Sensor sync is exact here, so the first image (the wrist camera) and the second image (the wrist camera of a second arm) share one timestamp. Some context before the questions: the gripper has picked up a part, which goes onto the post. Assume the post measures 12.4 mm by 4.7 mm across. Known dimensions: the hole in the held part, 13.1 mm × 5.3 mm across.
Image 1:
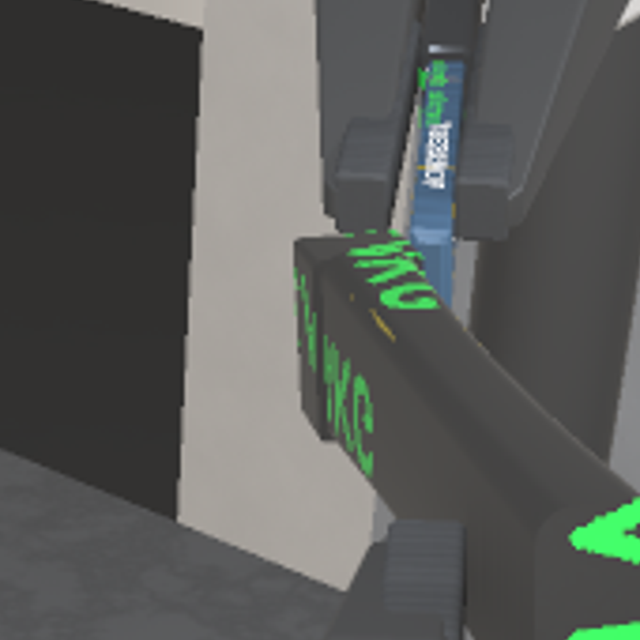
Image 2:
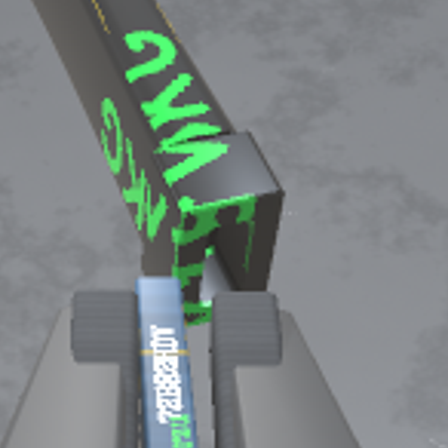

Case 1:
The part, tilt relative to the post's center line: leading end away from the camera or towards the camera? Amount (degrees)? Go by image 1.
19° away

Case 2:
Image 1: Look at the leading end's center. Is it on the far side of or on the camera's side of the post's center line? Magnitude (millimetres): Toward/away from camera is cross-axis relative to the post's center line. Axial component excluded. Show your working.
Image 1: leading end at (350, 322), post at (429, 283)
Image 2: leading end at (225, 264), post at (156, 322)
Let g be the gap along the axis, d the offset away from image 1's camera, and s the offset to the right in image 1
s ≈ -8.1 mm
In image 1 it looks 5.1 mm out along the axis: 0.54 g + 0.84 d + 0.03 s = 5.1
In image 2 it looks 5.7 mm out along the axis: 0.55 g - 0.83 d - 0.02 s = 5.7
Solving: g = 10.0 mm, d = -0.1 mm
Final answer: 0.1 mm to the camera's side

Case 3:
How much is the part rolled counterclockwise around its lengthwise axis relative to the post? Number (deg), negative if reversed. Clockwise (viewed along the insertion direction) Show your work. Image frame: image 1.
Across its leading end, its midline runs from (296, 327) to (402, 317)
Matched to the post, that would run from (296, 328) to (402, 317)
So it's rolled about 1° clockwise
Final answer: -1

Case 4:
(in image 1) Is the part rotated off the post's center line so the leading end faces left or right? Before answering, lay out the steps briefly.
Leading end at (350, 322)
50 mm back along its center line: (480, 487)
If it were straight, that would be at (303, 638)
The difference has a component of 155.6 px right
At about 11.41 px/mm, that's 155.6 / 11.41 = 13.6 mm
Its back end leans asin(13.6 / 50) = 16° that way, so its leading end points left
Final answer: left

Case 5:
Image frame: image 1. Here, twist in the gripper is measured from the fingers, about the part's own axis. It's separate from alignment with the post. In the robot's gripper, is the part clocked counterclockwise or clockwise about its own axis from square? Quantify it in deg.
2° counterclockwise
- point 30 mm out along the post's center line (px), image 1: (413, 446)
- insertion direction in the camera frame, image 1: [0.04, -0.69, 0.72]
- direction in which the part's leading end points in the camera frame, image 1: [-0.27, -0.43, 0.86]
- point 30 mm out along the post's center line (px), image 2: (145, 184)
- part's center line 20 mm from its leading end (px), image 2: (163, 141)
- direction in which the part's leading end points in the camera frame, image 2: [0.33, 0.76, -0.57]
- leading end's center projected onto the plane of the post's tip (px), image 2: (233, 314)
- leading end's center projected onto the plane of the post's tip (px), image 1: (357, 272)

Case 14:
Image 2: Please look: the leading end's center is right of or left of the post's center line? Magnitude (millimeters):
8.1 mm right

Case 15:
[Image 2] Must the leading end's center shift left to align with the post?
yes

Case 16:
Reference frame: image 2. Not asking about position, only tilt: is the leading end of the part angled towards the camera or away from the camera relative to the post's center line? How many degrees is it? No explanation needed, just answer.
20° away

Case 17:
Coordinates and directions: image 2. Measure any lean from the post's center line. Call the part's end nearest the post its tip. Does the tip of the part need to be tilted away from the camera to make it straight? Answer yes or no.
no
